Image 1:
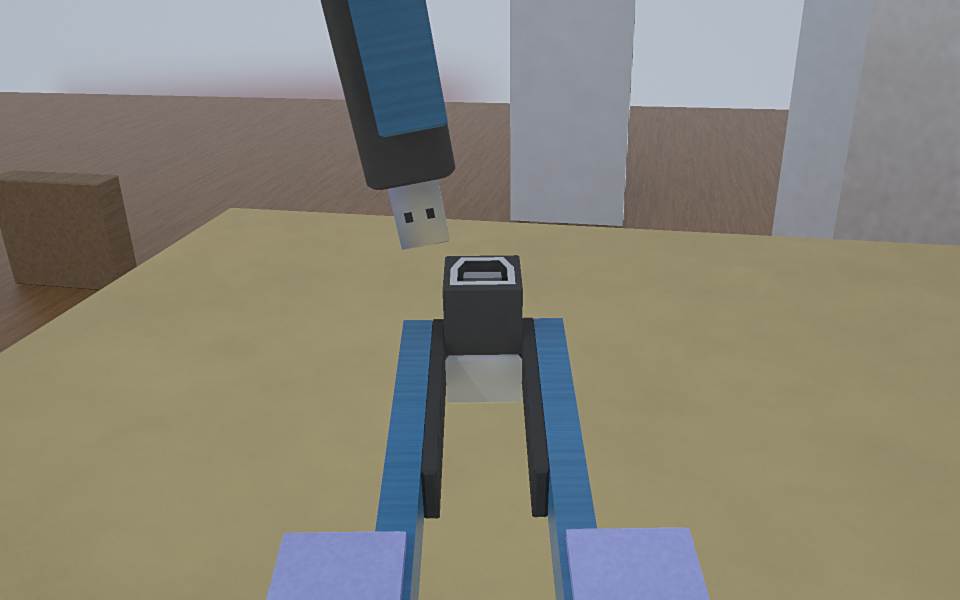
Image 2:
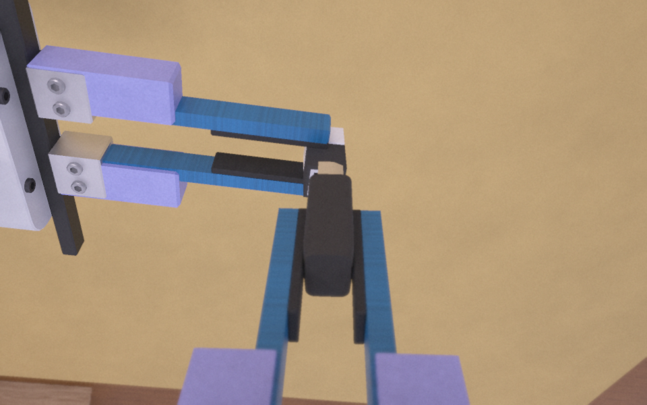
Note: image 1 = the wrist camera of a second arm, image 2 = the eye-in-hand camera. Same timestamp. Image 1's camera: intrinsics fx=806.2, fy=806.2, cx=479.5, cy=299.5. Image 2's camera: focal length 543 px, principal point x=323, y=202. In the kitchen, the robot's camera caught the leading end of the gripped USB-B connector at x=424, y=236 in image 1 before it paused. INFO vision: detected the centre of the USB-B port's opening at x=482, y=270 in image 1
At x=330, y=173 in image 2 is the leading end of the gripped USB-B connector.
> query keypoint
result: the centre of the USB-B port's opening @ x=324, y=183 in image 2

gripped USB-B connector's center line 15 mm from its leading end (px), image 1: x=407, y=152
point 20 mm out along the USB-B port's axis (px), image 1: x=480, y=158
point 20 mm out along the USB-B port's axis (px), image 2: x=326, y=227
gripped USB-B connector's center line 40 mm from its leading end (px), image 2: x=328, y=257
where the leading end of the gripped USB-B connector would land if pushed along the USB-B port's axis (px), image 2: x=329, y=160
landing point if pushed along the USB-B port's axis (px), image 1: x=426, y=270
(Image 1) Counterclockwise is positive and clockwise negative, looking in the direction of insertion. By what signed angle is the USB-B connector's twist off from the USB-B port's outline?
+6°
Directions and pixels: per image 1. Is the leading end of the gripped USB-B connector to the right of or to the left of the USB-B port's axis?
left
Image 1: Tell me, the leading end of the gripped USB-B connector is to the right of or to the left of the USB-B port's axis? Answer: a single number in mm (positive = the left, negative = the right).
9
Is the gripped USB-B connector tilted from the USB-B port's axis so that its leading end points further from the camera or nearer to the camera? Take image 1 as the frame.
further
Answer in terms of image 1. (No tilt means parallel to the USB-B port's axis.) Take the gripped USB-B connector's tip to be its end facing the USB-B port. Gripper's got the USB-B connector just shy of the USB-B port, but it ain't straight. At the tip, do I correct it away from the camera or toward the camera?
Toward
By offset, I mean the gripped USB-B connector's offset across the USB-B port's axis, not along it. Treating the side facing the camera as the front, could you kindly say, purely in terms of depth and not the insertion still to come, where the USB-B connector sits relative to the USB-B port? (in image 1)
Behind it
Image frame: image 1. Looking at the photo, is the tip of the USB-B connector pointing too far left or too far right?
It's pointing too far right.
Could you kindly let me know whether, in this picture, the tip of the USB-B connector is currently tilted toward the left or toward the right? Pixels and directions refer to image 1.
The tip is tilted toward the right.
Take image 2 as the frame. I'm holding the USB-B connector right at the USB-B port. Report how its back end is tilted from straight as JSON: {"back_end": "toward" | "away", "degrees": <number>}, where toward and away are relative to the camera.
{"back_end": "toward", "degrees": 8}
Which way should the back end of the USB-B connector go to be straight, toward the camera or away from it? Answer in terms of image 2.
Away from the camera, by 8°.
